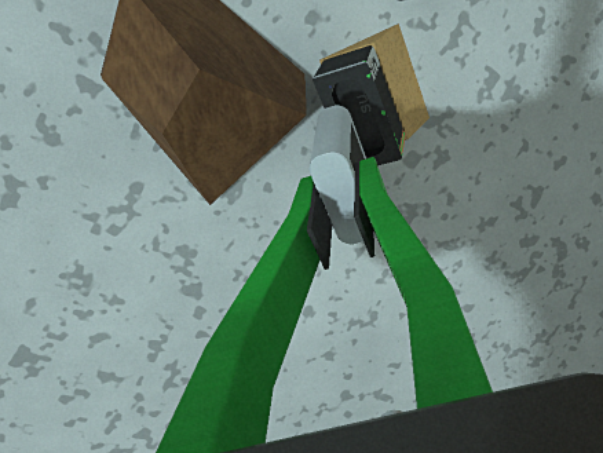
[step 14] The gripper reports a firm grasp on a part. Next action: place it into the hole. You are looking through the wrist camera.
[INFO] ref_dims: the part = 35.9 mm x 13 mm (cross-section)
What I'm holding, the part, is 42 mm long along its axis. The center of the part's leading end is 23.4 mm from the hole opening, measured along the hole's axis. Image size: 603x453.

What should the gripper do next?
Tilt the part's tail end 7 degrees to the left and 6 degrees away from the viewer, pivoting on its leading end. Shift the part 1.6 mm to the right and 1.4 mm toward the viewer. Then push it straight in.
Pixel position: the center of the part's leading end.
[345, 147]
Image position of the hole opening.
[358, 119]
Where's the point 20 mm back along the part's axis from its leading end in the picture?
[343, 170]
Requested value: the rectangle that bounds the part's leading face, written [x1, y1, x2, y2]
[317, 105, 370, 185]
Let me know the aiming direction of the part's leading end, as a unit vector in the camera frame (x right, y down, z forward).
[0.00, -0.49, 0.87]
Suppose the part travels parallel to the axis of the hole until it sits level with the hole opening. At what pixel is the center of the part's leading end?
[354, 121]
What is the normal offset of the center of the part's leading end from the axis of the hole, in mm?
2.1
